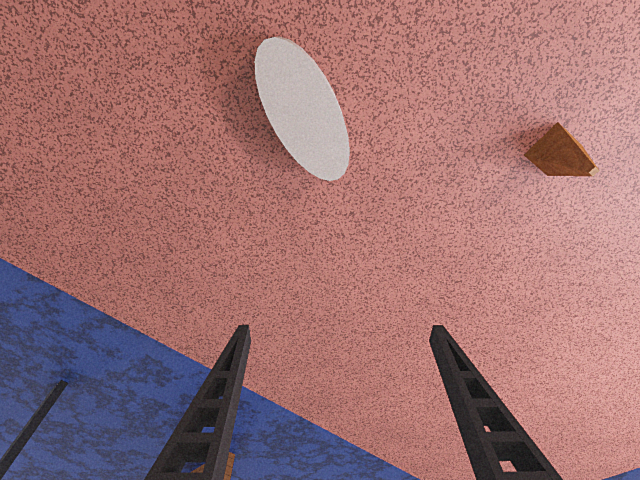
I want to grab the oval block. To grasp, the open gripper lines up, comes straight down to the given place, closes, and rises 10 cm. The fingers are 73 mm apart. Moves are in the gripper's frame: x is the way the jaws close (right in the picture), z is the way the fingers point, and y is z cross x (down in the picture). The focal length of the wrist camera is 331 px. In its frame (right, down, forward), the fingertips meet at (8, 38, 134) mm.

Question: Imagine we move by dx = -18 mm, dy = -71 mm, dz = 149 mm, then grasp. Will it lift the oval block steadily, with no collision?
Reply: Yes

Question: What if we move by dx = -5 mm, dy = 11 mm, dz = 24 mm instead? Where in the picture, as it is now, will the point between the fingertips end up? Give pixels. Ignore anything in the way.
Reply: (327, 309)
